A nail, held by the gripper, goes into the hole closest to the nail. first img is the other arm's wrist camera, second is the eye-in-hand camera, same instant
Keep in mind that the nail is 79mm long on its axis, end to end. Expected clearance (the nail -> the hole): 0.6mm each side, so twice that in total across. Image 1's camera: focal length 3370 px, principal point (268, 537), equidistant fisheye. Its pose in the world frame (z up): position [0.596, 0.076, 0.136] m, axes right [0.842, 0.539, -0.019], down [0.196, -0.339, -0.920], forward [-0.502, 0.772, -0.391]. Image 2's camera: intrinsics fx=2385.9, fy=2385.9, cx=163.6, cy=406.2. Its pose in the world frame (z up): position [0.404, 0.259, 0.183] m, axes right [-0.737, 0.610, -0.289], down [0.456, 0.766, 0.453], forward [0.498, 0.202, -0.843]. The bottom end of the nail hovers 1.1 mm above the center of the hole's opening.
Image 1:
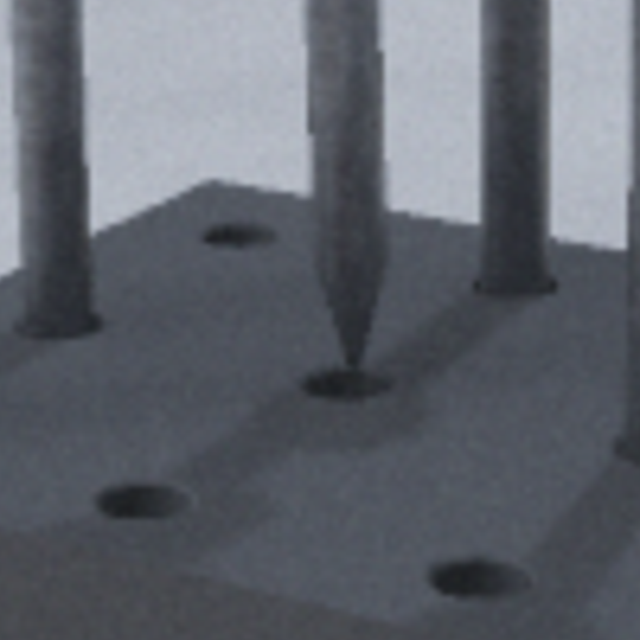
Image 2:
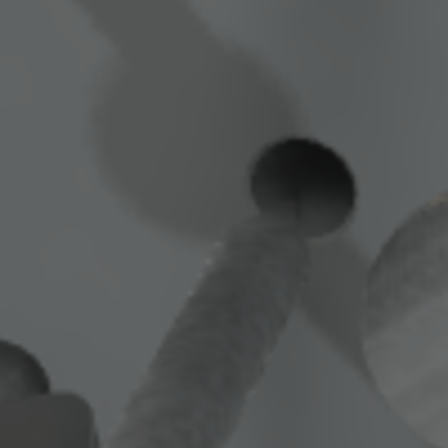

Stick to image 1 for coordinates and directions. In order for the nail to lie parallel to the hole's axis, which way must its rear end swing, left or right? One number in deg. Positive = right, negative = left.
1
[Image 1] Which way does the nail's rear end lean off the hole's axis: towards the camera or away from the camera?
away
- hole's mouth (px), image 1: (345, 382)
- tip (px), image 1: (354, 369)
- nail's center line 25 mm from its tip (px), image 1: (344, 54)
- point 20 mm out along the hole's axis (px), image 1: (342, 135)
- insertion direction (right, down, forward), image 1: [0.02, 0.92, 0.39]
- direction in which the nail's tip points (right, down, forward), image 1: [0.04, 0.93, 0.35]
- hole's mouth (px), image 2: (301, 191)
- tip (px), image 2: (292, 206)
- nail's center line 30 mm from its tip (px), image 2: (179, 420)
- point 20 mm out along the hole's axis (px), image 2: (217, 322)
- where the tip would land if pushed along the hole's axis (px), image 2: (296, 199)
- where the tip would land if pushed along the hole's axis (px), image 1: (354, 382)
